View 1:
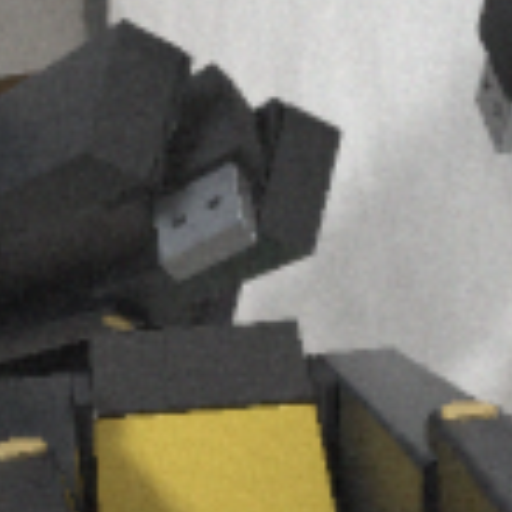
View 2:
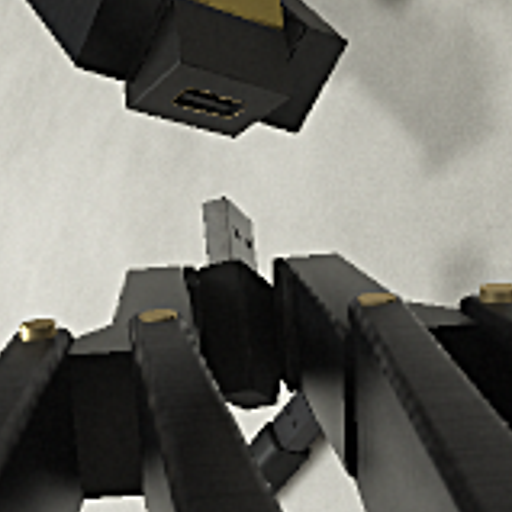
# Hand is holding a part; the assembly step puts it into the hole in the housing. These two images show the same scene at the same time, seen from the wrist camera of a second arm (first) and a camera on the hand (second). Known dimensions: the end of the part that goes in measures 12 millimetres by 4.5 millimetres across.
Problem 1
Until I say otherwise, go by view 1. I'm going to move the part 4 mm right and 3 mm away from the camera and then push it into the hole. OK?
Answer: Not yet. That move goes the wrong way. Roll the part 30 deg counterclockwise, as seen from its tail end. Move the part 4 mm left and 3 mm away from the camera. Then guide it straight in.
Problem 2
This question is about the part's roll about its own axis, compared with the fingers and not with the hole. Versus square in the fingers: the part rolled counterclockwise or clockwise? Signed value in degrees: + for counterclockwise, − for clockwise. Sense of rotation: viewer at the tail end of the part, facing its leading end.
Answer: 26
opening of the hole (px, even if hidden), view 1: x=194, y=374
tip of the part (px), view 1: x=209, y=252
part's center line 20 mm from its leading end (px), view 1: x=196, y=156
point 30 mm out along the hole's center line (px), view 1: x=175, y=215
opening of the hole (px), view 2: x=209, y=103
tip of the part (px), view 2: x=227, y=211
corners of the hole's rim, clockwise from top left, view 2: x=171, y=102, x=188, y=87, x=247, y=104, x=229, y=118
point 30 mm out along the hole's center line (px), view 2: x=227, y=264
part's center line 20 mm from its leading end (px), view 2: x=239, y=321
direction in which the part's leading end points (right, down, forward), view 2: [-0.08, -0.95, 0.30]
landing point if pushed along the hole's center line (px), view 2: x=216, y=115
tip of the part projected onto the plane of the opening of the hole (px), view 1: x=223, y=355
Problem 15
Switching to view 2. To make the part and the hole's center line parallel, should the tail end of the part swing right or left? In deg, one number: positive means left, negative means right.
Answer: 0
